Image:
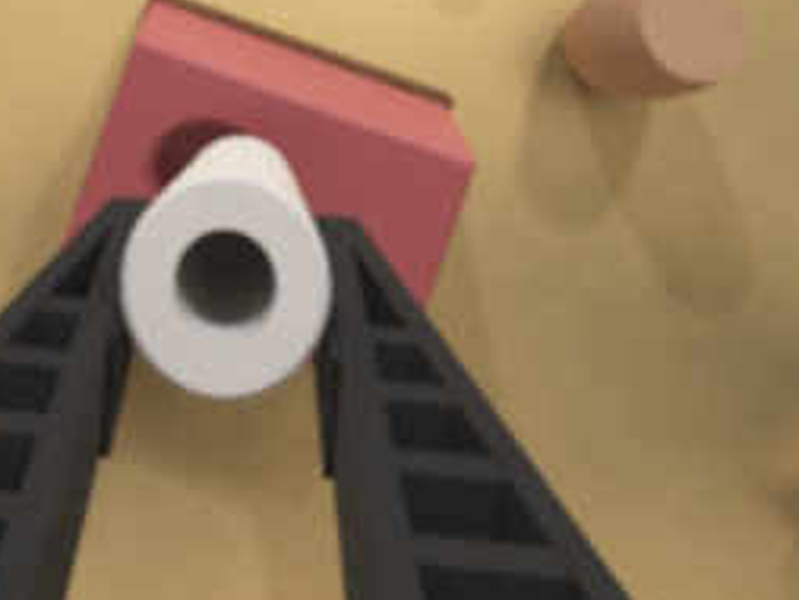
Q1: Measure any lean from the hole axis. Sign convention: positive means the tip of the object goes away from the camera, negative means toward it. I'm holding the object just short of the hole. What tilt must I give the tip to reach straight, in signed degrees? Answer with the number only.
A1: -16
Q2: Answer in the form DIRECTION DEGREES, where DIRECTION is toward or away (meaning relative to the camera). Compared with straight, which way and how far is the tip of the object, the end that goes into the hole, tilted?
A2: away 16
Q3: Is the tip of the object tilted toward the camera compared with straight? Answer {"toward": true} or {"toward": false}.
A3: {"toward": false}
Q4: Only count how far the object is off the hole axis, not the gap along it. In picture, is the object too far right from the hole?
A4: Yes
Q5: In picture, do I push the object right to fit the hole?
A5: No
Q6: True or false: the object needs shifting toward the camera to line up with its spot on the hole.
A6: False
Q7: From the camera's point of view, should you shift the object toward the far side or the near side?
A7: The far side
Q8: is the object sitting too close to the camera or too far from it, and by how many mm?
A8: too close to the camera, 2.7 mm
